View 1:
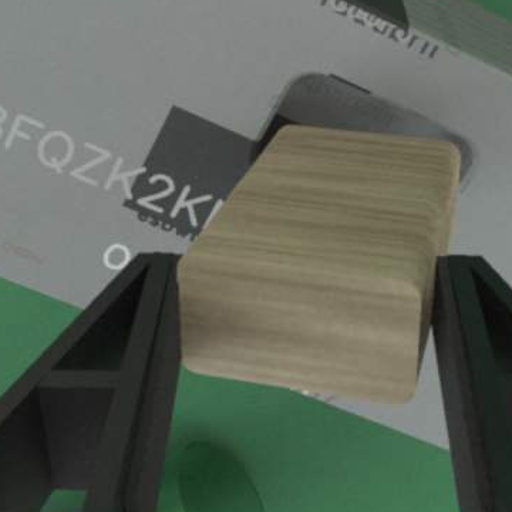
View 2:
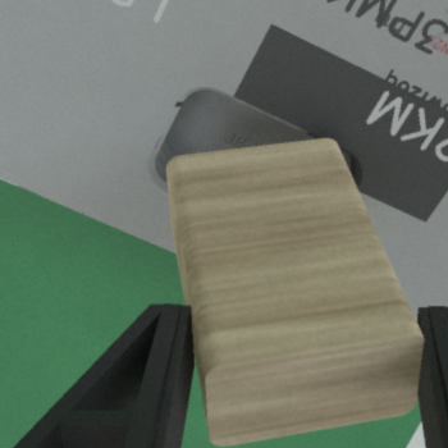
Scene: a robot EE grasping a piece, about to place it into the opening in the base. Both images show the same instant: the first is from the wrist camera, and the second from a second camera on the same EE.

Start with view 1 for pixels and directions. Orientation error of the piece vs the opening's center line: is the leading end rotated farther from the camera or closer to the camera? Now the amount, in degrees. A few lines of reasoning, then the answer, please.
Leading end at [365, 181]
30 mm back along its center line: [315, 285]
If it were straight, that would be at [382, 318]
The difference has a component of 34.2 px closer to the camera
At about 7.26 px/mm, that's 34.2 / 7.26 = 4.7 mm
Its back end leans asin(4.7 / 30) = 9° that way, so its leading end points farther from the camera
=> farther, 9°
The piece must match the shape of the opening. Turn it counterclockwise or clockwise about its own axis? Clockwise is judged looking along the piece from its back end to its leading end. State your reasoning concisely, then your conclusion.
Across its leading end, its midline runs from [276, 171] to [458, 192]
Matched to the opening, that would run from [286, 134] to [445, 229]
So it's rolled about 27° counterclockwise
=> clockwise
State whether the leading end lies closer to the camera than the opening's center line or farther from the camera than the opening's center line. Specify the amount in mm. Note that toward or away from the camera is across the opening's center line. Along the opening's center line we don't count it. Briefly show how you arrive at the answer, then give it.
View 1: leading end at [365, 181], opening at [364, 160]
View 2: leading end at [254, 186], opening at [255, 171]
Let g be the gap along the axis, d the offset away from view 1's camera, and s the offset to the right in view 1
s ≈ -0.3 mm
In view 1 it looks 3.0 mm out along the axis: 0.49 g + 0.87 d = 3.0
In view 2 it looks 2.3 mm out along the axis: 0.5 g - 0.83 d + 0.24 s = 2.3
Solving: g = 5.4 mm, d = 0.4 mm
=> farther, 0.4 mm
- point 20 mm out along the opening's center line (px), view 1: [374, 238]
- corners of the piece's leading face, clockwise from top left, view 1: [276, 123], [461, 142], [454, 240], [275, 218]
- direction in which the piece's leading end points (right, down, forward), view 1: [0.24, -0.33, 0.91]
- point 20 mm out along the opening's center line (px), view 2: [244, 244]
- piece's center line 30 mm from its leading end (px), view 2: [298, 332]
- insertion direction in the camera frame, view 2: [0.03, -0.51, 0.86]
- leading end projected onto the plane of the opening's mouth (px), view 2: [256, 168]
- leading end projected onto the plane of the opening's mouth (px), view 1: [363, 162]
